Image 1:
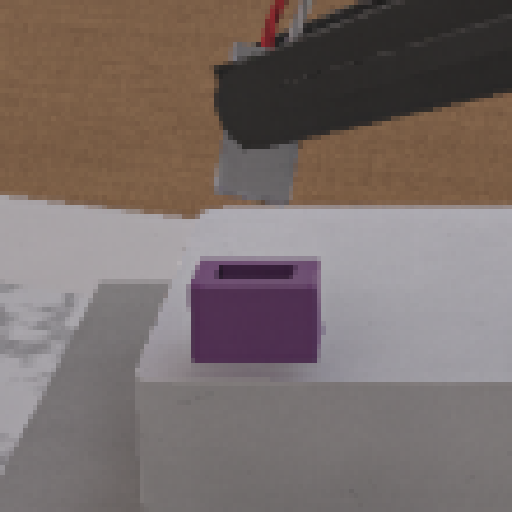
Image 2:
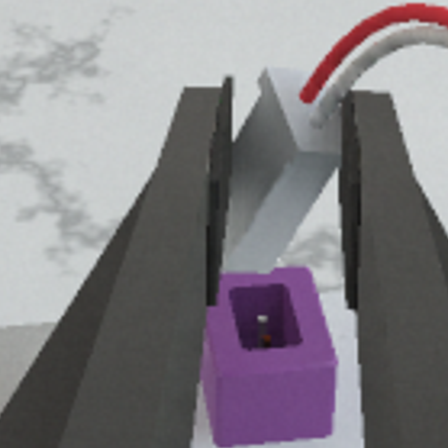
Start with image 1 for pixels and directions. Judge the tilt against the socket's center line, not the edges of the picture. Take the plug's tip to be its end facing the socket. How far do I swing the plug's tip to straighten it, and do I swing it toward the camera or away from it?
20°, away from the camera

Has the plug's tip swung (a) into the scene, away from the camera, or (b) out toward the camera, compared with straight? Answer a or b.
b

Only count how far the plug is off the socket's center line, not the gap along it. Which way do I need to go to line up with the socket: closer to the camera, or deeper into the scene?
Deeper into the scene.

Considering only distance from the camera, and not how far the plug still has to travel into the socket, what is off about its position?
It is too close to the camera

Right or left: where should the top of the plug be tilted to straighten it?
left

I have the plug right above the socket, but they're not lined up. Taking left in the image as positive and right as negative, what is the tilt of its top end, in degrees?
-12°
